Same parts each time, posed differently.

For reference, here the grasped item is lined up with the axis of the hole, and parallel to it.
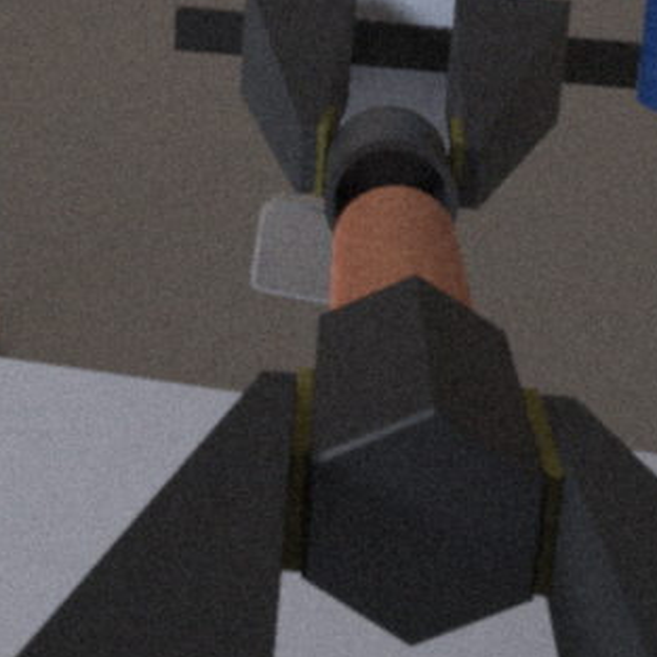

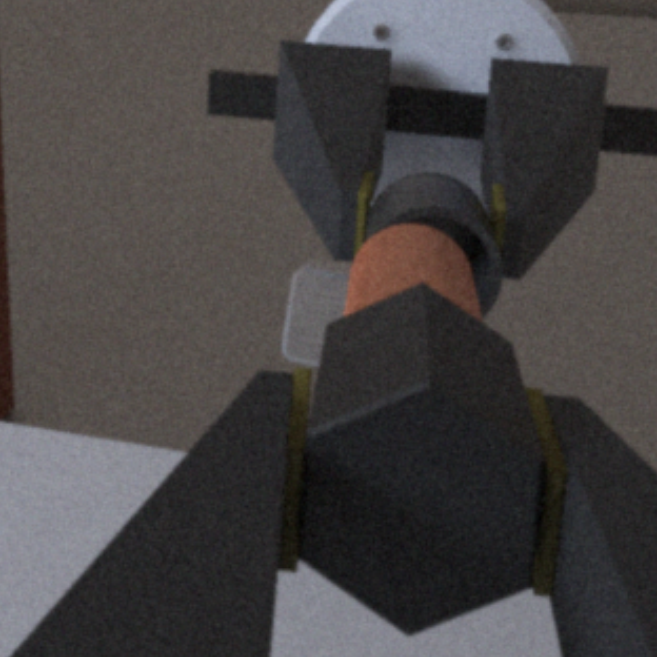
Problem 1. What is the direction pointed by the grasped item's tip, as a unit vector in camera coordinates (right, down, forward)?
[0.11, -0.09, 0.99]
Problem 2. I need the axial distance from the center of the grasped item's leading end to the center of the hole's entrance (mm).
12 mm

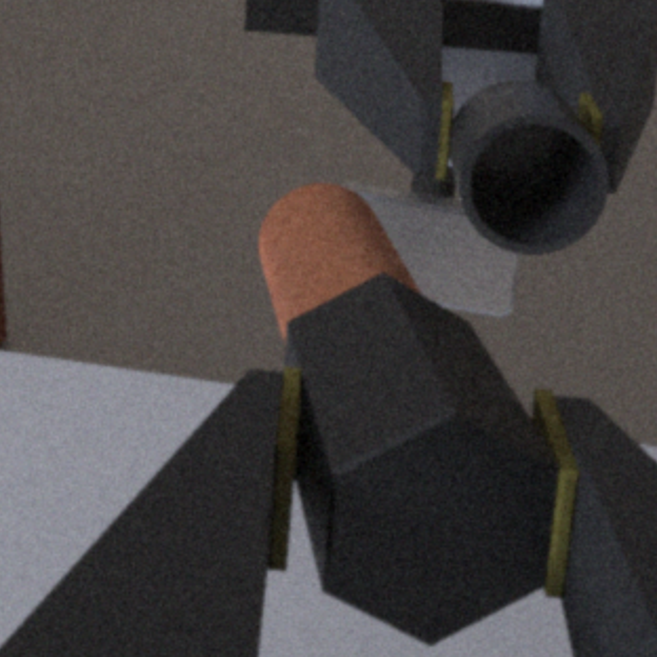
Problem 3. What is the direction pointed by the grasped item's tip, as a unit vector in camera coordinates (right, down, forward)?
[-0.12, -0.22, 0.97]
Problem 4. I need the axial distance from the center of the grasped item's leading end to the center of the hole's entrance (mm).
3 mm

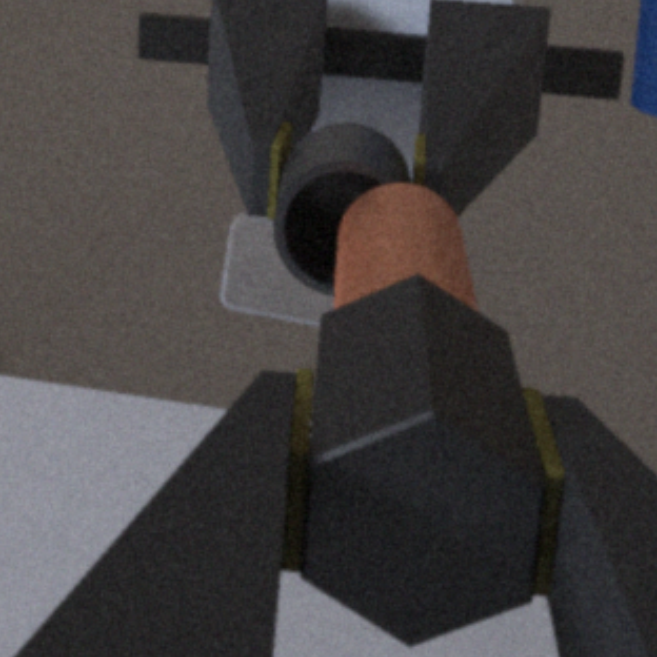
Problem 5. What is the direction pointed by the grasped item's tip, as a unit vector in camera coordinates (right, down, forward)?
[0.09, -0.22, 0.97]
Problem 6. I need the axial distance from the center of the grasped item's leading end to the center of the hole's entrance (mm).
2 mm

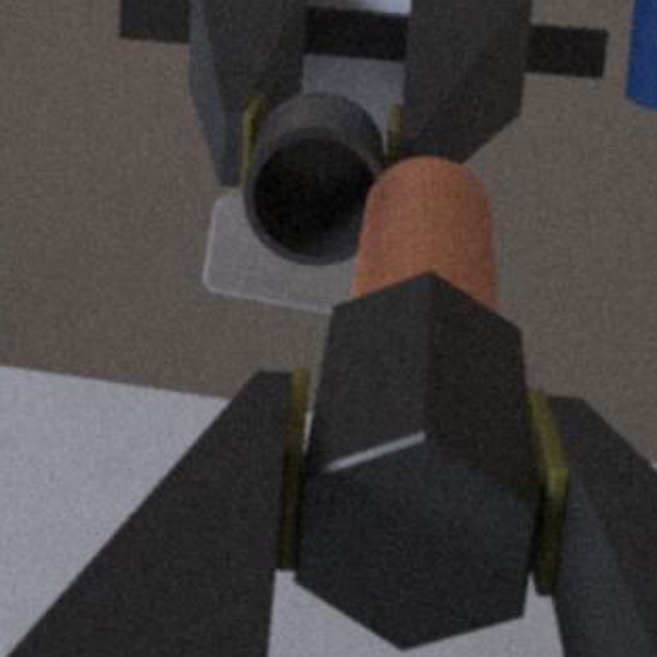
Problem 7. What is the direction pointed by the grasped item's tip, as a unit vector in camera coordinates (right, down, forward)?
[0.15, -0.30, 0.94]
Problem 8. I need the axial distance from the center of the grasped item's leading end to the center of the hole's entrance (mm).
1 mm

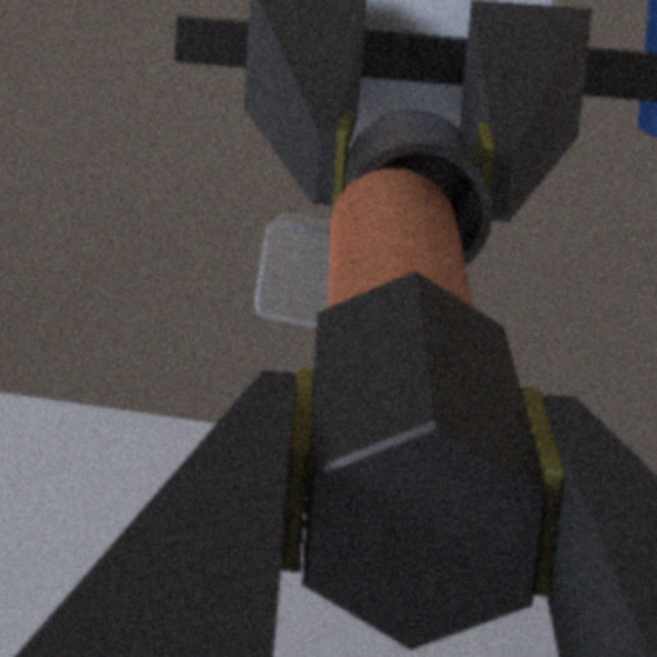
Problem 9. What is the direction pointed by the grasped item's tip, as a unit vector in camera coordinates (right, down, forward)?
[0.07, -0.26, 0.96]
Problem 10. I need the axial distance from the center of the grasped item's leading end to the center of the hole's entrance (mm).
1 mm

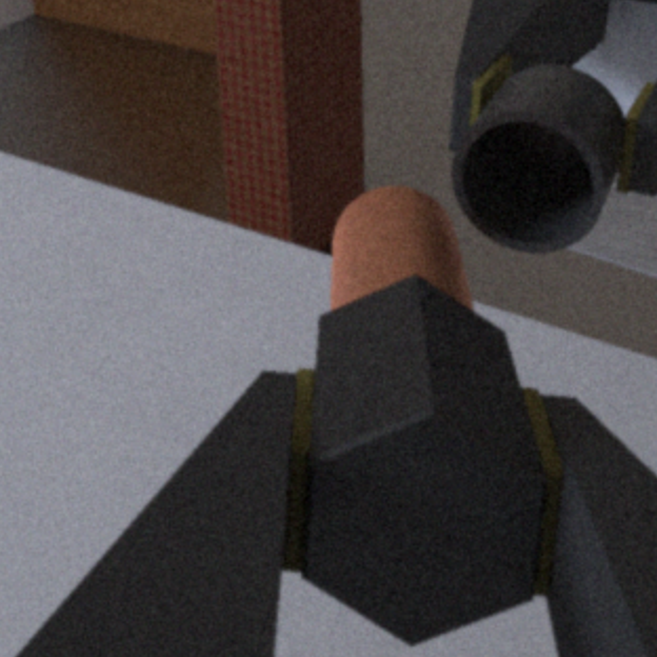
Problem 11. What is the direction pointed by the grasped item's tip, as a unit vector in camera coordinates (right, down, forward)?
[0.07, -0.21, 0.98]
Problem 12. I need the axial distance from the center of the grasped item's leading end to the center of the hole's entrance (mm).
3 mm
